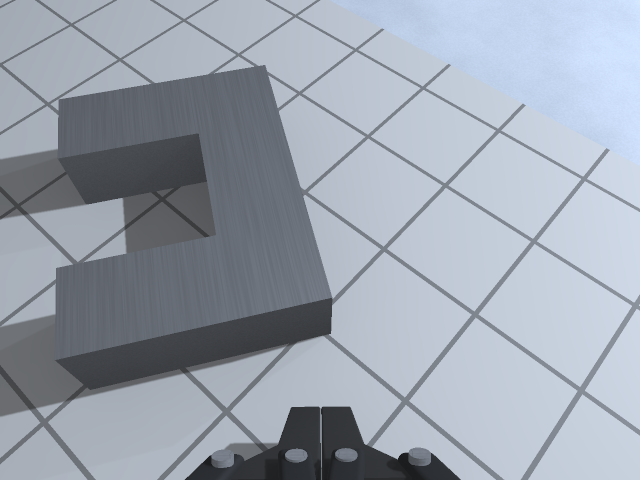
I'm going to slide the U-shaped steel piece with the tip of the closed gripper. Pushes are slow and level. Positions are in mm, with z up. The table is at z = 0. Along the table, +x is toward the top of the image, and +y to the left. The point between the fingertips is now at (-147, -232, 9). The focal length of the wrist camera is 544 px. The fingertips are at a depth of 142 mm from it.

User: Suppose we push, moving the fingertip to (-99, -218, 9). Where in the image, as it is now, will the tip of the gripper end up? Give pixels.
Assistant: (276, 278)

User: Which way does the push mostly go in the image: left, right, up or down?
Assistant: up

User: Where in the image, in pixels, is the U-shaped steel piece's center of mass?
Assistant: (202, 206)

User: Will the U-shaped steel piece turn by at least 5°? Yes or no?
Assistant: Yes
